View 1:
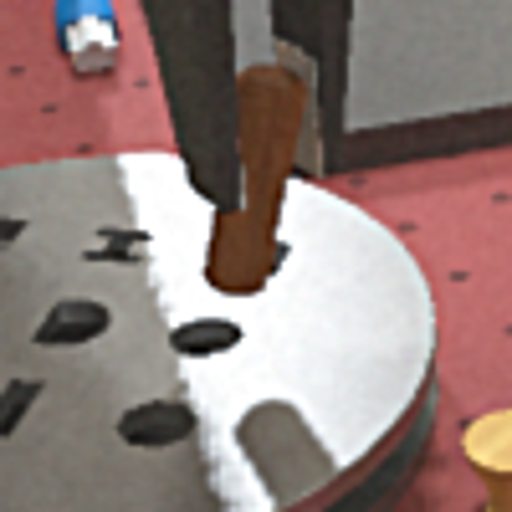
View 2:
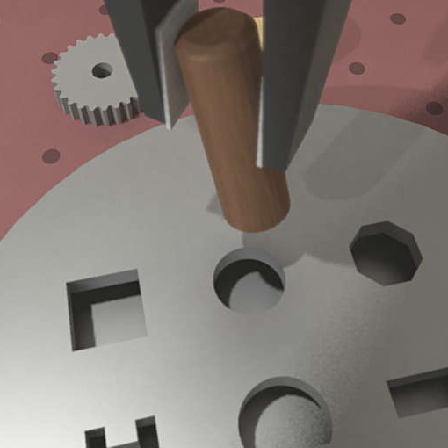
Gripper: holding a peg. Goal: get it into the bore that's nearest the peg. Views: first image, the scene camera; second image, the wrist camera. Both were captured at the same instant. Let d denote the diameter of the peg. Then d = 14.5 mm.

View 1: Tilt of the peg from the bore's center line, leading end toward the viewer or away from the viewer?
toward
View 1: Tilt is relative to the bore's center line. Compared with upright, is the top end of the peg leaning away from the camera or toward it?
away
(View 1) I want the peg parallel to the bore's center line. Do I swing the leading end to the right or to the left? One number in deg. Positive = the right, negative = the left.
15
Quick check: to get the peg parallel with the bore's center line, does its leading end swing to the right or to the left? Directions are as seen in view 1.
right
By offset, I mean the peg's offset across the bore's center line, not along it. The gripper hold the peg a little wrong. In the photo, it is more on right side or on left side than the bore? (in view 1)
Right side
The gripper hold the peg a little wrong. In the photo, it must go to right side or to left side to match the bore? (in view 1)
Left side
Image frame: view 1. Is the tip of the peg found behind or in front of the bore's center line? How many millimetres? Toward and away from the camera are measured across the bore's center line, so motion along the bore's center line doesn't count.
in front, 6.1 mm
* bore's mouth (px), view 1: (206, 336)
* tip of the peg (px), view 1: (232, 286)
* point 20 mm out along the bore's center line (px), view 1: (198, 256)
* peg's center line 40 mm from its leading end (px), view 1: (266, 112)
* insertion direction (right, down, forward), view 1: [0.03, 0.86, 0.51]
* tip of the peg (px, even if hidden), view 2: (257, 211)
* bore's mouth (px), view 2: (249, 280)
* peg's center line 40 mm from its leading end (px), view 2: (222, 65)
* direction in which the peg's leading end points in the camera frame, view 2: [0.18, 0.72, 0.67]
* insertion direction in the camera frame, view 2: [0.00, 0.59, 0.81]
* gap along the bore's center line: 15.5 mm
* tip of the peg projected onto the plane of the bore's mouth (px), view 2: (255, 244)
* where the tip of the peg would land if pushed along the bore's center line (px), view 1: (238, 349)
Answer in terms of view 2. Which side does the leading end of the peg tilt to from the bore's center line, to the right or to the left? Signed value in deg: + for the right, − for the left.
11
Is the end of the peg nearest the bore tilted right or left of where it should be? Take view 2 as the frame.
right
